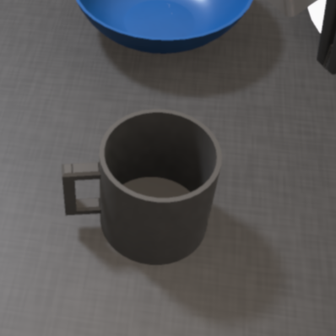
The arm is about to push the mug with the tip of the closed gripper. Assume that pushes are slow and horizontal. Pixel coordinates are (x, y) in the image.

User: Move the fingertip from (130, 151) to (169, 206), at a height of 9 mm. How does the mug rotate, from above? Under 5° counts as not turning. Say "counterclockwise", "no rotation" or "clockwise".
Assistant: clockwise
